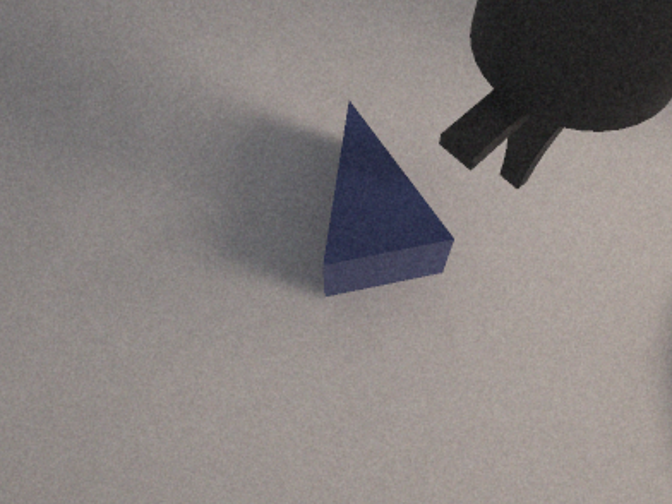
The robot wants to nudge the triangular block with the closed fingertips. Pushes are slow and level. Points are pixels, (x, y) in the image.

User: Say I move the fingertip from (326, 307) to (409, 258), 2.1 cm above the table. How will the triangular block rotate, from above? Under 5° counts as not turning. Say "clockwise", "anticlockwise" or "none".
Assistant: anticlockwise
